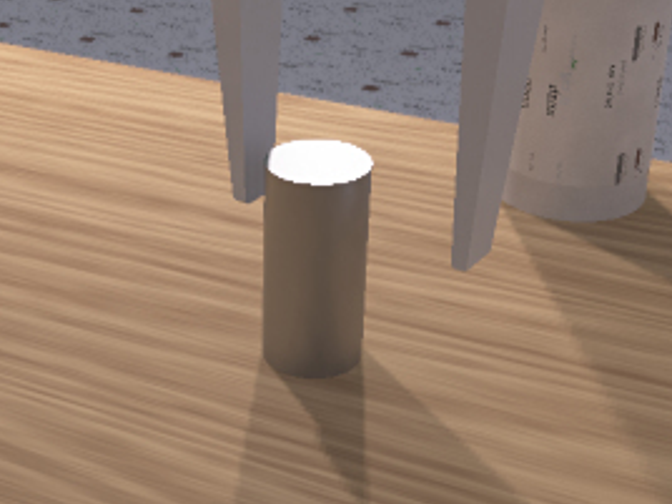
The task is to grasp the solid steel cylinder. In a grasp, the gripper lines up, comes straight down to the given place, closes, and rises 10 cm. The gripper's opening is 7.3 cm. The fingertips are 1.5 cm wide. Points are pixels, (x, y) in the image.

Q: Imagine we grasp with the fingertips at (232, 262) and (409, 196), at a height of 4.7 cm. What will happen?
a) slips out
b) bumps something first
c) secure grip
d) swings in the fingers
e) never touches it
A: c
